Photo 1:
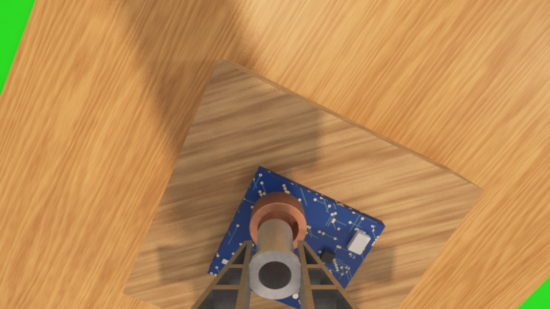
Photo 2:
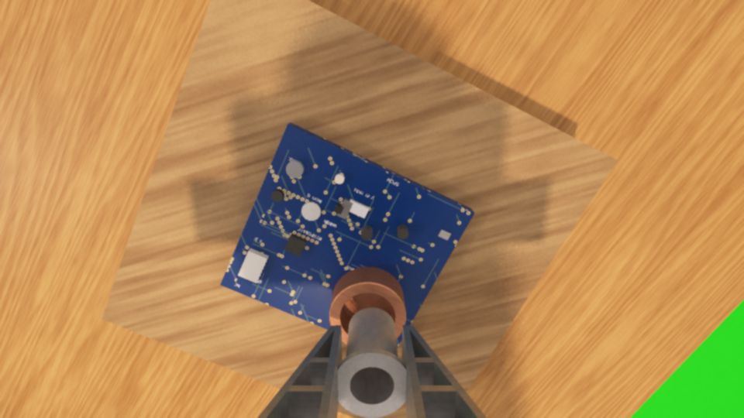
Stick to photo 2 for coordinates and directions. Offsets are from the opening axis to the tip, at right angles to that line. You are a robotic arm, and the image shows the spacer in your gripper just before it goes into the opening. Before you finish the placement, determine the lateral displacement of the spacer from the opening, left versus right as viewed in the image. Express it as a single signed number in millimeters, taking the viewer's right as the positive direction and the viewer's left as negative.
+1.5 mm
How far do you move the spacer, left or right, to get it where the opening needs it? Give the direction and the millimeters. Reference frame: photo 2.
1.5 mm left
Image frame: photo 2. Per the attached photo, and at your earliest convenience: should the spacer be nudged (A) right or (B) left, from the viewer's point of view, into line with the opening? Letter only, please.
B
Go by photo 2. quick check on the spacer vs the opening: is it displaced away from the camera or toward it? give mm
away from the camera, 0.6 mm
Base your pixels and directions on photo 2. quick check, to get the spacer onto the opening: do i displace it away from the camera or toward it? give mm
toward the camera, 0.6 mm
